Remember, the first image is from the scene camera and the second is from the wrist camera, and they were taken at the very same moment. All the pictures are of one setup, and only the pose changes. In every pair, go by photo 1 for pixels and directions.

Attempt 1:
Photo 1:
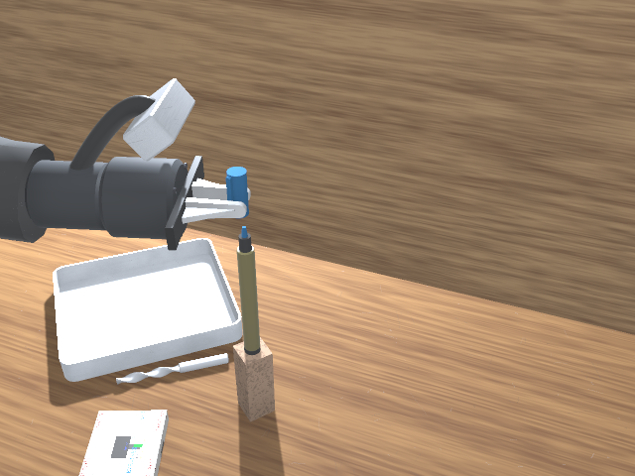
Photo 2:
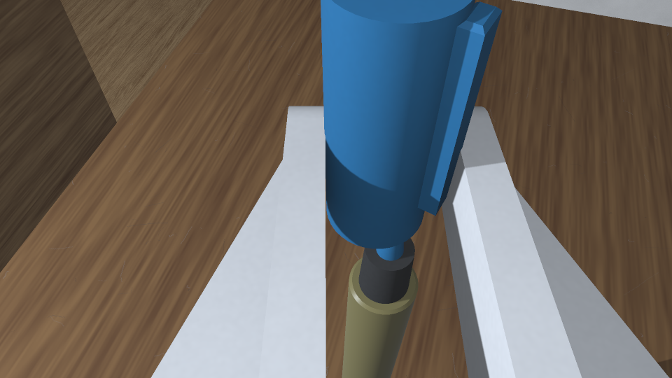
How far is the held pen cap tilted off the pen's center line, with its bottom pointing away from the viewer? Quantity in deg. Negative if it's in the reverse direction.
-1

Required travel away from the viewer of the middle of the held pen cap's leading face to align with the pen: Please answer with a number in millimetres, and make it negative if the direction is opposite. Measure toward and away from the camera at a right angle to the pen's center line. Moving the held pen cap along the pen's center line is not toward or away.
-5

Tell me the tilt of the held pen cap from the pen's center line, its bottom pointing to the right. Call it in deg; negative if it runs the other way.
0

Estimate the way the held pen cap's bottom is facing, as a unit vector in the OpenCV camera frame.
[0.00, 0.82, 0.57]

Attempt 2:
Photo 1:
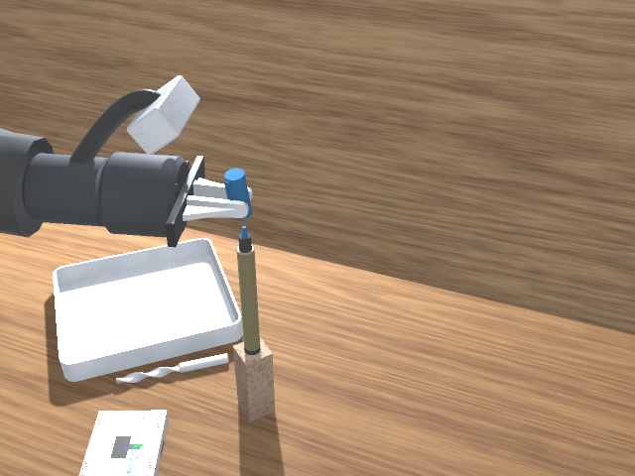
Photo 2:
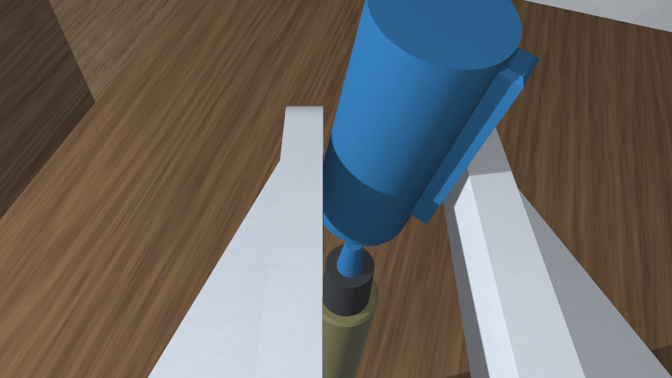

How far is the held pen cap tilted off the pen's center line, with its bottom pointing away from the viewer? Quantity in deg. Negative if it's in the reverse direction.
+5

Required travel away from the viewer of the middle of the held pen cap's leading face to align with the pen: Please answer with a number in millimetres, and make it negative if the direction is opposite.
0

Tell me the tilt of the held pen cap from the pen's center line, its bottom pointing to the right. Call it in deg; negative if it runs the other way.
+6

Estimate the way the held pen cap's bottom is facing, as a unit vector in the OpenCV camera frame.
[0.09, 0.75, 0.66]

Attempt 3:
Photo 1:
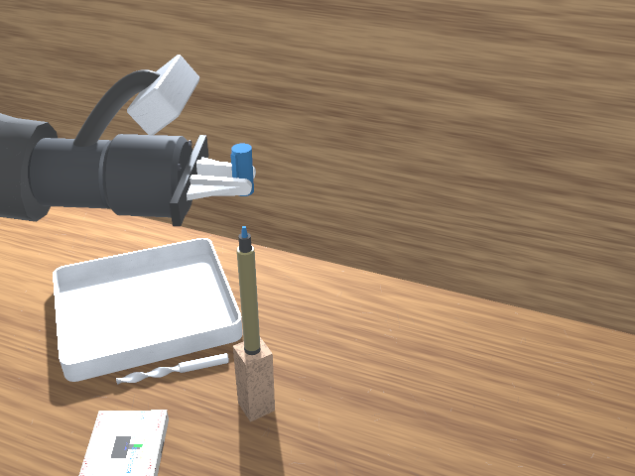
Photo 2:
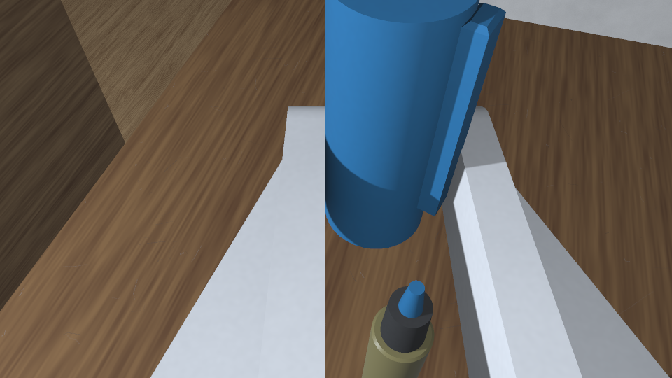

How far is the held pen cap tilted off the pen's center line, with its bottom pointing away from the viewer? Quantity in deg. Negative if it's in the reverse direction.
0

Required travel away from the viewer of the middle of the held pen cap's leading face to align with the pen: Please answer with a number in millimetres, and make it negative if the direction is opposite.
-10

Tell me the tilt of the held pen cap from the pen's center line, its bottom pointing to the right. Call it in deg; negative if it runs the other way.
0

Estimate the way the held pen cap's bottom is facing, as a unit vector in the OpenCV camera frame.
[0.00, 0.82, 0.58]

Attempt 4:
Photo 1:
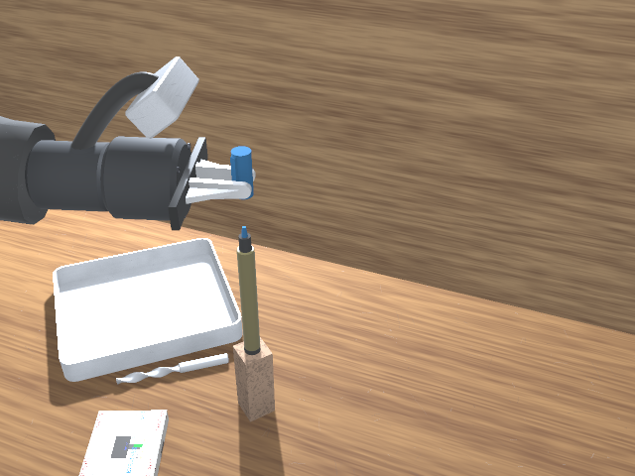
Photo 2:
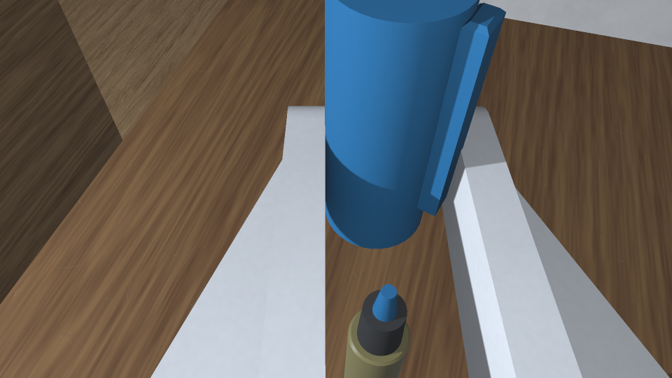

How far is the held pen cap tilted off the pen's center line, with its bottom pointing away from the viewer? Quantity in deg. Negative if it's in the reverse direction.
0

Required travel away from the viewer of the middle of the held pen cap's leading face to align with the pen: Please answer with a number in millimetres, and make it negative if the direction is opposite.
-5

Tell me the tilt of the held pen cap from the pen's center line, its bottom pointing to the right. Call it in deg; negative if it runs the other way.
0

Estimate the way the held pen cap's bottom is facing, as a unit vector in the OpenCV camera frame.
[0.00, 0.81, 0.58]
